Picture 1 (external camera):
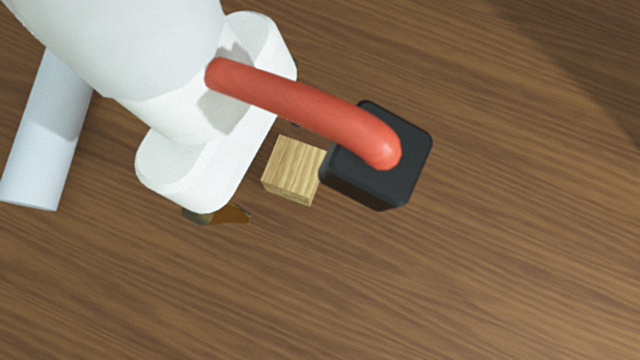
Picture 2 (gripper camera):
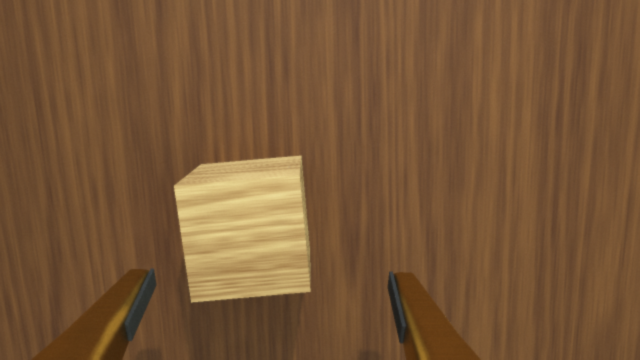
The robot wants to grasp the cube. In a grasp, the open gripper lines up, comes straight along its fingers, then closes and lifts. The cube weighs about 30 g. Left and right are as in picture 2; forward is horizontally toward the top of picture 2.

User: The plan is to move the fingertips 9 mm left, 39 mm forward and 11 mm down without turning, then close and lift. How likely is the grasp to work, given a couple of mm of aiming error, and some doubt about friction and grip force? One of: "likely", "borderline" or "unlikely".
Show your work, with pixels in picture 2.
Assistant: Open fingertips: (127, 147) and (357, 151)
Their height above the table: 24 mm
Way in: clear.
The fingers overlap it by 15 mm from their tips.
They meet a corner or a slope.
That's too steep for friction to hold.
Answer: unlikely
